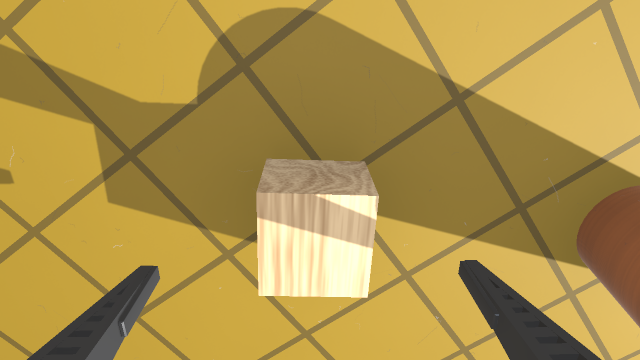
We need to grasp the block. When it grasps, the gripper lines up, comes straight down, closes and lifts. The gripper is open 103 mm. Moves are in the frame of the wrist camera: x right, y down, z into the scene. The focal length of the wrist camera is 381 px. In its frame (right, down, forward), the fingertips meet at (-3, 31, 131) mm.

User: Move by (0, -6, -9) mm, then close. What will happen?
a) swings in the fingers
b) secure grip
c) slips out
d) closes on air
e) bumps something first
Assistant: d

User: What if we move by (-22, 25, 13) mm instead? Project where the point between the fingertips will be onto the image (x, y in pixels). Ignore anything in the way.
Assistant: (254, 326)

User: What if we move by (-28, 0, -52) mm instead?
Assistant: (168, 328)
